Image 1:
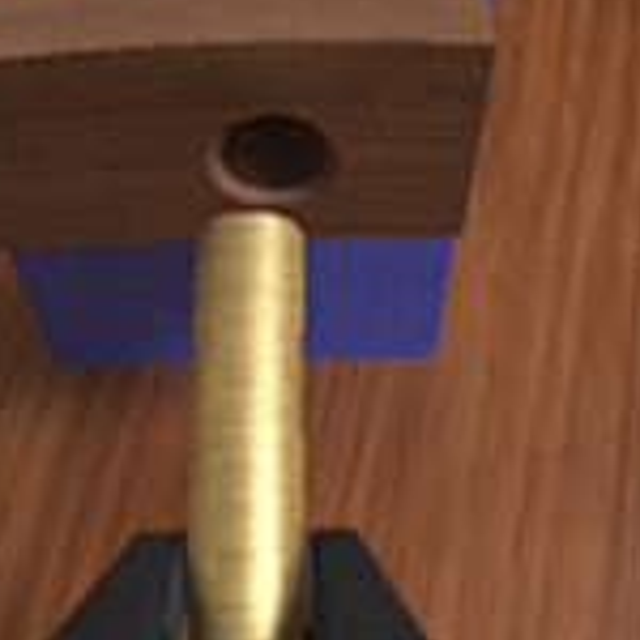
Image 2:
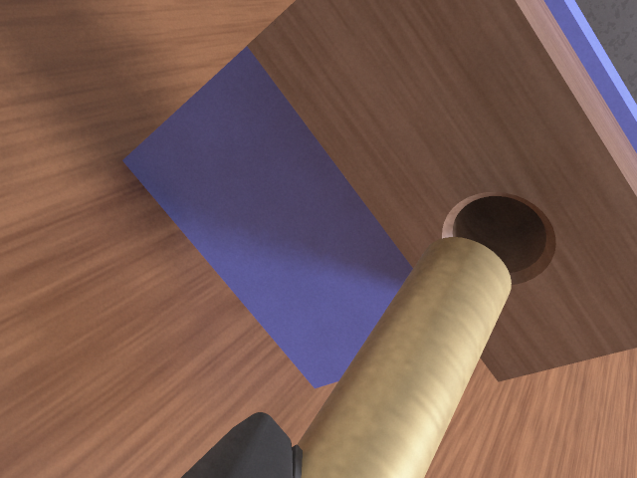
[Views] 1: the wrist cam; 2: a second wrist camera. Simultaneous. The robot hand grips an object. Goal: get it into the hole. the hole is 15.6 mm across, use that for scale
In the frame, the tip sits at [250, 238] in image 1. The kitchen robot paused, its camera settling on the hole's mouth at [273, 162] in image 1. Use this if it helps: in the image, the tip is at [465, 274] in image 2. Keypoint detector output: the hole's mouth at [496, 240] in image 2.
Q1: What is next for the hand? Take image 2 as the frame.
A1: Tilt the object's rear end 8° right and 8° to the near side, pivoting on its tip. Move the object 0.003 m right and 0.001 m to the far side. Then push it straight in.

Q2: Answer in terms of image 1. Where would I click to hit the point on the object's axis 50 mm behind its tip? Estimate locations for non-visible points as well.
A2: [245, 615]

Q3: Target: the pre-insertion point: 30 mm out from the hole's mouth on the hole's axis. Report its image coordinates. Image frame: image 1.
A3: [266, 337]

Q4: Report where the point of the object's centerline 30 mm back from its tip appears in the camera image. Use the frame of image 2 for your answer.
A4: [378, 428]

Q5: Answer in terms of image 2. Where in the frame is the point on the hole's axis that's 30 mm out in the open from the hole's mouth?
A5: [465, 361]

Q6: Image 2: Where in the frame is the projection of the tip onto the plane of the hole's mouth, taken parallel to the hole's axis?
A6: [478, 232]

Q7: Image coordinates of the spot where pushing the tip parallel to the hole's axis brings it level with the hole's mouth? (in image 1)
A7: [254, 171]

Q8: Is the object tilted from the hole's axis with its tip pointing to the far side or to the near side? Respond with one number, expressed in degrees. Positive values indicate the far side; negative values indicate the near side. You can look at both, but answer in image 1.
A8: -11
